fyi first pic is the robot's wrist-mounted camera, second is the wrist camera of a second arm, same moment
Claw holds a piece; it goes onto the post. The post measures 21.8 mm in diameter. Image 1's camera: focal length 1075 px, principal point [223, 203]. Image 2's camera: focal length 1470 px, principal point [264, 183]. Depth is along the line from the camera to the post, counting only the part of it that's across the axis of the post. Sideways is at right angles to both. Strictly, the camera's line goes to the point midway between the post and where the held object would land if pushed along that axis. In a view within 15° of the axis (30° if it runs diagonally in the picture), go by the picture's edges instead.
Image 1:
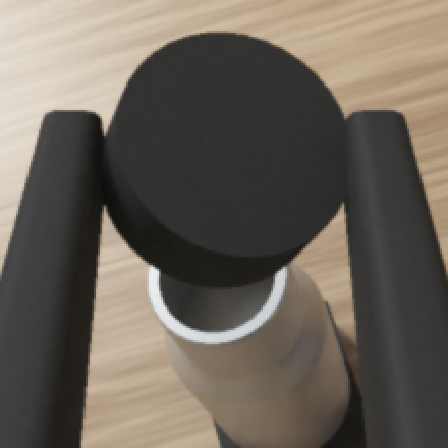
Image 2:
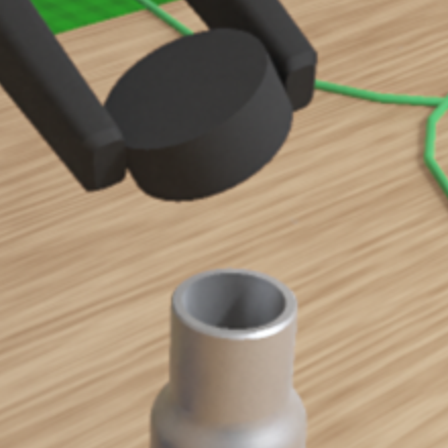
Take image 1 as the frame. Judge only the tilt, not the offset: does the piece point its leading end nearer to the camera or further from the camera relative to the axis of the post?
Further
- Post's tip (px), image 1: [216, 275]
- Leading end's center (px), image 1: [210, 179]
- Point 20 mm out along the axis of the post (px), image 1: [186, 222]
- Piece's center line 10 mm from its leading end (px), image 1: [234, 145]
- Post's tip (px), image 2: [234, 300]
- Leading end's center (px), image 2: [211, 141]
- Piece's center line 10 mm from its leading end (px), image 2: [187, 94]
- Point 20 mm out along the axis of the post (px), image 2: [239, 198]
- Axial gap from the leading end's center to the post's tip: 31.8 mm
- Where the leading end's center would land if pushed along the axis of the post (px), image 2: [205, 308]
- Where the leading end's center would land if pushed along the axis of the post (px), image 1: [253, 271]
